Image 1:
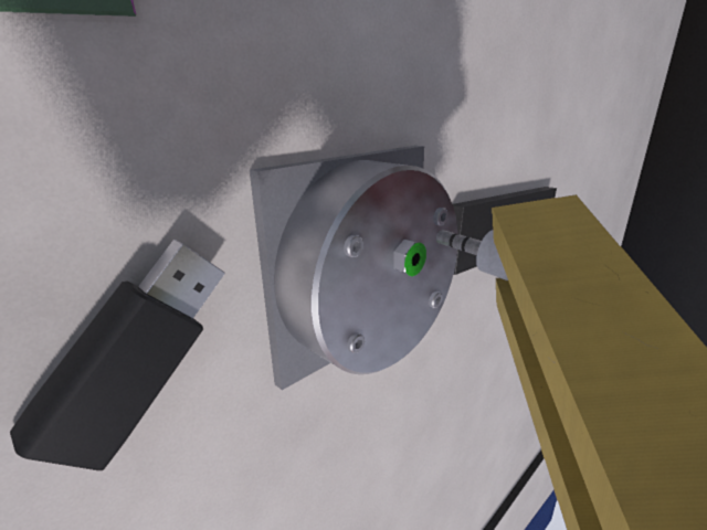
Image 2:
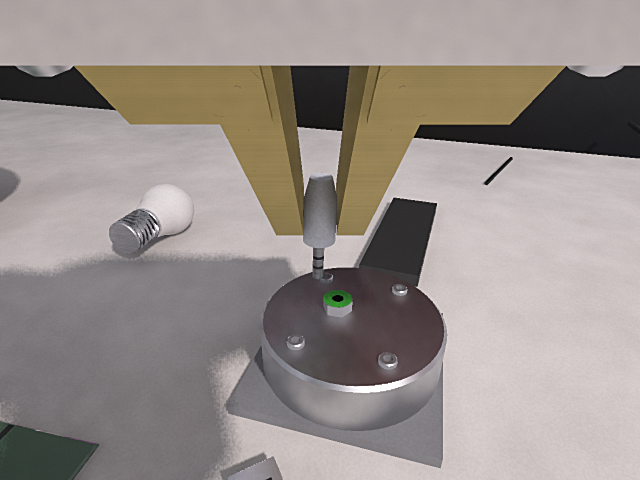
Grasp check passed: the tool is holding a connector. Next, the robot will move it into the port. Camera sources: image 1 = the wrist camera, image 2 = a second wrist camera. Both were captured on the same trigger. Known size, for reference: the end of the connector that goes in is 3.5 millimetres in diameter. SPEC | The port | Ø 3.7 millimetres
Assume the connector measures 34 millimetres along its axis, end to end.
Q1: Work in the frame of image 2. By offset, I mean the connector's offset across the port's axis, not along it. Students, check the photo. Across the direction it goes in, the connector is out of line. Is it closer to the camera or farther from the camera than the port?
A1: Farther

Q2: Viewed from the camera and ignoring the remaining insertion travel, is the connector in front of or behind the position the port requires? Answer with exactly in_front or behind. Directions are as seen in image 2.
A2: behind

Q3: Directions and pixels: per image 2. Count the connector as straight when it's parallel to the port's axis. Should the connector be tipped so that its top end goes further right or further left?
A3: left

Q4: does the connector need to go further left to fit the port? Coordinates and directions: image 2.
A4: no
